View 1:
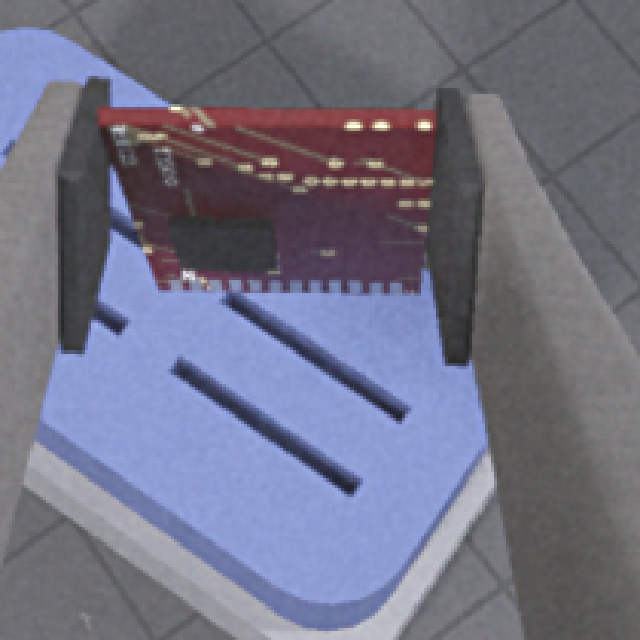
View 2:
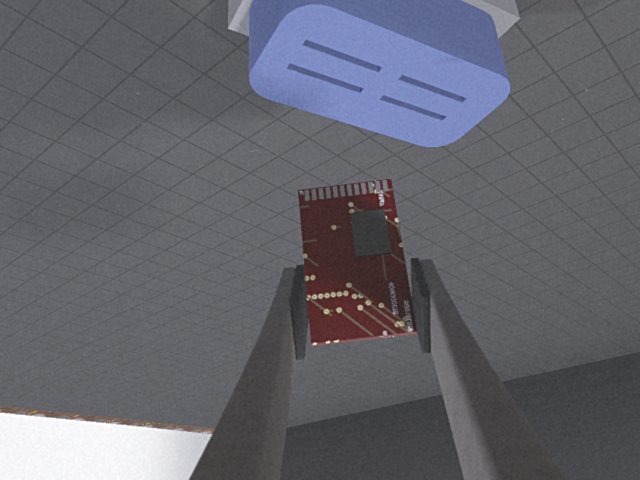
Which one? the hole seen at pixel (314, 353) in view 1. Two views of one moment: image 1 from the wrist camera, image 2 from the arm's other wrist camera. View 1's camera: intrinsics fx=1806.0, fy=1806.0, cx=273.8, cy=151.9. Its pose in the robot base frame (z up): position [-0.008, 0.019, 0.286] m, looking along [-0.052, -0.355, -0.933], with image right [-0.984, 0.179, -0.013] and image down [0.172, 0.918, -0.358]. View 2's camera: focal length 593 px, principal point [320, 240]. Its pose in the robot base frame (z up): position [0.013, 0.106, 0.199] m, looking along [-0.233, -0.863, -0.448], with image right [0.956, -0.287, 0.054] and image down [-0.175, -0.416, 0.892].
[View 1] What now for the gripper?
Swing the held item's rear end 2.0° right, pivoting on its tip. Roll it 33.2° clockwise, as seen from its rear end. Move the held item 2.9 mm right and 4.2 mm up in the image. Then guide it straight in.
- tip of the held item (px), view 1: [289, 285]
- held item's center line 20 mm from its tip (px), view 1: [280, 221]
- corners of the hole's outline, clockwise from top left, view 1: [230, 285], [411, 407], [400, 423], [219, 301]
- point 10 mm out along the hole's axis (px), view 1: [315, 332]
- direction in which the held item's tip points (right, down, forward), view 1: [0.05, 0.36, 0.93]
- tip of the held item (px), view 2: [344, 185]
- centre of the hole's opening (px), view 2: [326, 79]
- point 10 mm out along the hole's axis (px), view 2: [328, 103]
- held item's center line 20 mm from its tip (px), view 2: [352, 248]
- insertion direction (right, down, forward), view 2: [-0.05, -0.89, 0.45]
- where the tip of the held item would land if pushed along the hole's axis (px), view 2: [334, 69]
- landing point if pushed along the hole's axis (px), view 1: [290, 386]
